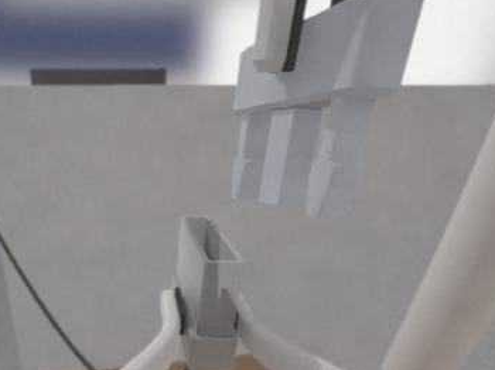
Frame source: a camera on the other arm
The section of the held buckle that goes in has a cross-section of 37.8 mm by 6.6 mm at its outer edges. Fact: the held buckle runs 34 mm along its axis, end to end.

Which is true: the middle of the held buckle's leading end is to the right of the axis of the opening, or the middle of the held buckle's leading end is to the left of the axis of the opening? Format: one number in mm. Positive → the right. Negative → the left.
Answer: 16.6
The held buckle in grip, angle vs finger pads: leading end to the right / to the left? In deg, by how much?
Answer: Left, 5 degrees
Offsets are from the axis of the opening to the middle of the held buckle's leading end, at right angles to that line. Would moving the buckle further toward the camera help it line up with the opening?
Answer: No
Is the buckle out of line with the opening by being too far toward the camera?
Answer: Yes
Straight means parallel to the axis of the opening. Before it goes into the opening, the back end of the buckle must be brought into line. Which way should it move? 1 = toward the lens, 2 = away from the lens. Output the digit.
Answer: 1
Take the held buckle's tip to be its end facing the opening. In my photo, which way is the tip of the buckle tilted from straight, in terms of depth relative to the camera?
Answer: Toward the camera
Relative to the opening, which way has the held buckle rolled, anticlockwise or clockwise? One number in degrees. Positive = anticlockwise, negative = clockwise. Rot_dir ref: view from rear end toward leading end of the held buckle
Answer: 13
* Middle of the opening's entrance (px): x=207, y=235
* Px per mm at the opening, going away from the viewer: 1.1
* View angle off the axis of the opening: 72 degrees
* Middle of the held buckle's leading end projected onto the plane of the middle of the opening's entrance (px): x=269, y=257
